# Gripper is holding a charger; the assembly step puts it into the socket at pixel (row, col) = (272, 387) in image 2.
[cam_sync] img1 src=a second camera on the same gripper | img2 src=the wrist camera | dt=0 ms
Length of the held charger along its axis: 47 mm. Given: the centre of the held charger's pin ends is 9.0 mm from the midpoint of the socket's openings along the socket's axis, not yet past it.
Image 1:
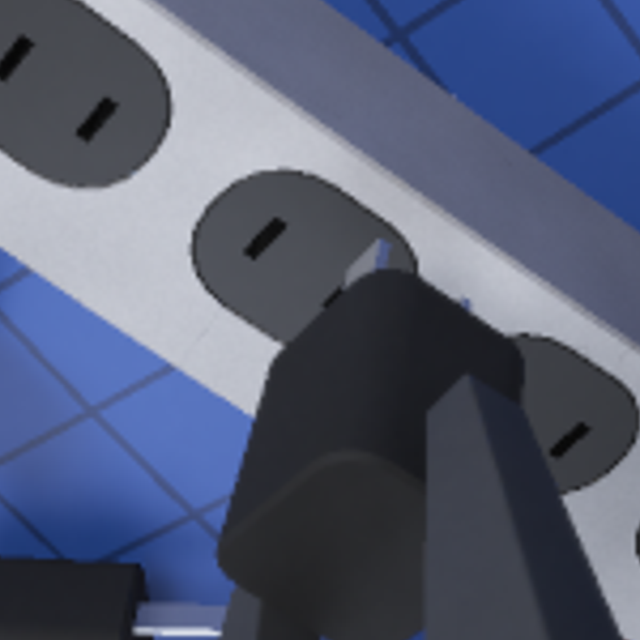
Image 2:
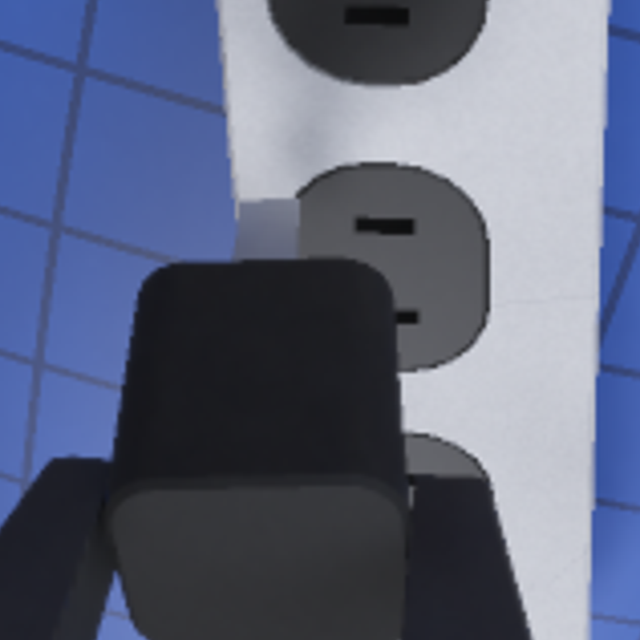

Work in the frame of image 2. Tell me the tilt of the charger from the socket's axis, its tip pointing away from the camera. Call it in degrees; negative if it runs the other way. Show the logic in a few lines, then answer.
If it were straight, the charger would be seen about 35° from end-on
It's seen about 36° from end-on
Its rear end leans 36 - 35 = 1° further from the camera, so its tip points nearer to the camera
Final answer: -1
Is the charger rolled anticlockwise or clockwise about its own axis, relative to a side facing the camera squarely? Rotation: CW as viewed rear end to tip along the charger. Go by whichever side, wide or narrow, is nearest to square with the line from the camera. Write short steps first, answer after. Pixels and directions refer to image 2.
Across its tip, its midline runs from (246, 253) to (304, 251)
Square to the camera, that would run from (246, 250) to (304, 254)
So it's rolled about 7° anticlockwise
Final answer: Anticlockwise
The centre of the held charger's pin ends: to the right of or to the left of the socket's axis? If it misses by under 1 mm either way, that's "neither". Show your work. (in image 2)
Tip at (275, 252), socket at (387, 272)
Gap along the axis ≈ 9.0 mm
Pushed straight in, it lands at (287, 207)
Its miss has a component of 110.6 px to the left
Scale that way ≈ 8.84 px/mm
Offset = 110.6 / 8.84 = 12.5 mm
Final answer: Left
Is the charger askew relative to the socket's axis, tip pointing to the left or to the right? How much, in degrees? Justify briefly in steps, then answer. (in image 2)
Tip at (275, 252)
30 mm back along its center line: (267, 442)
If it were straight, that would be at (228, 433)
The difference has a component of 40.2 px to the right
At about 11.1 px/mm, that's 40.2 / 11.1 = 3.6 mm
Its rear end leans asin(3.6 / 30) = 7° that way, so its tip points to the left
Final answer: Left, 7 degrees
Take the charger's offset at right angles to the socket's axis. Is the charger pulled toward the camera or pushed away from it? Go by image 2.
pulled
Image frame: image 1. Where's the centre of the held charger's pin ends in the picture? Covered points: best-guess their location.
(410, 284)
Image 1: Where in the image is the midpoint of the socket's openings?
(304, 266)
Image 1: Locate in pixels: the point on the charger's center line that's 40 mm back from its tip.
(368, 516)
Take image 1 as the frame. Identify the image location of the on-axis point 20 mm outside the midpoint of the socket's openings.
(293, 356)
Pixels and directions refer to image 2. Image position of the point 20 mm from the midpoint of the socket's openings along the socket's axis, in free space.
(371, 380)
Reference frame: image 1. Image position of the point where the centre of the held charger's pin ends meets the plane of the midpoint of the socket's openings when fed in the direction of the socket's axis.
(411, 245)
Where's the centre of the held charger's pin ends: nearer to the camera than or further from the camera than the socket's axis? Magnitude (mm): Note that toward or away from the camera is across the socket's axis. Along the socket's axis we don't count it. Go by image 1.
Nearer, 4.0 mm
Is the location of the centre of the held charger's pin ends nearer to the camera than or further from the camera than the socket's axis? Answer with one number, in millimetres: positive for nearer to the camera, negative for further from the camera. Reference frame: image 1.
4.0
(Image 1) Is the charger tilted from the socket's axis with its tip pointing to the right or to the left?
Right
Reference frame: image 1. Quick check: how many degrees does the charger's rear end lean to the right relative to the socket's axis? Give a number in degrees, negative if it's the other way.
-6
